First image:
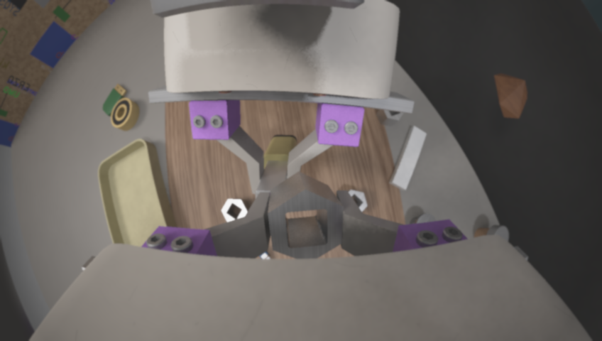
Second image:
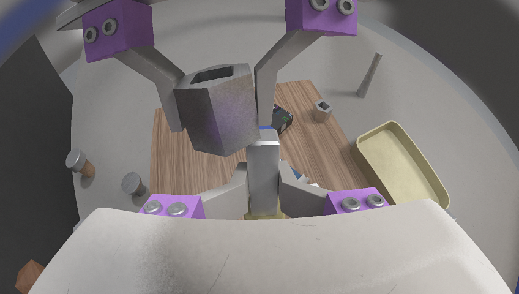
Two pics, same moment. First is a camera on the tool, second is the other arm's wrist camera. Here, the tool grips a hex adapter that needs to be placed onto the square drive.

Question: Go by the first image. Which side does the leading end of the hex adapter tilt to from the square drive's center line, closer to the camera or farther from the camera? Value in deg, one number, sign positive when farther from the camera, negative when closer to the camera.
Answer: 9
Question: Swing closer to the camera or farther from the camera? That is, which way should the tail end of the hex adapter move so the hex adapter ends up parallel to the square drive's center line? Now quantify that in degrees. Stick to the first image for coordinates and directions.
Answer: Farther, 9°
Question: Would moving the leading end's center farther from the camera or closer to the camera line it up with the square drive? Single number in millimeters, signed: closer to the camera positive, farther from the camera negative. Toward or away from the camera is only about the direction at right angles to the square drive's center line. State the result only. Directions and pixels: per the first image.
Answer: -4.2
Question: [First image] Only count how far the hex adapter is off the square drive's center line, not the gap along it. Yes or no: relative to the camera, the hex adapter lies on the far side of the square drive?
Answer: No
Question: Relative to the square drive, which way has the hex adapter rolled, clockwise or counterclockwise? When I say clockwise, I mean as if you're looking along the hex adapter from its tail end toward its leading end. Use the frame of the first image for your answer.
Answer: Counterclockwise
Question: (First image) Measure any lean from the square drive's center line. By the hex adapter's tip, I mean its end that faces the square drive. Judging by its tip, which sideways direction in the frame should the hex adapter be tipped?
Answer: Right
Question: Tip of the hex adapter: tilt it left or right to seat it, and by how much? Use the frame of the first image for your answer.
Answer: Right by 4°
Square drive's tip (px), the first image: (270, 204)
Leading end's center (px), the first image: (300, 203)
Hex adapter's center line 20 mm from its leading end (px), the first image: (306, 225)
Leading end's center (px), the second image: (227, 134)
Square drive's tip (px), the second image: (262, 135)
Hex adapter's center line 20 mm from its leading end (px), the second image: (214, 82)
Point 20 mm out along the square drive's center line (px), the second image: (260, 83)
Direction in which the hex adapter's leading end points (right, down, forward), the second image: [0.11, 0.78, 0.61]
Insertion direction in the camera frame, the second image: [0.03, 0.88, 0.48]
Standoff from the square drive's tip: 2.3 mm
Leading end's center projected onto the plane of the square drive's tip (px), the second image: (227, 139)
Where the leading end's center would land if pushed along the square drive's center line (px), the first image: (300, 200)
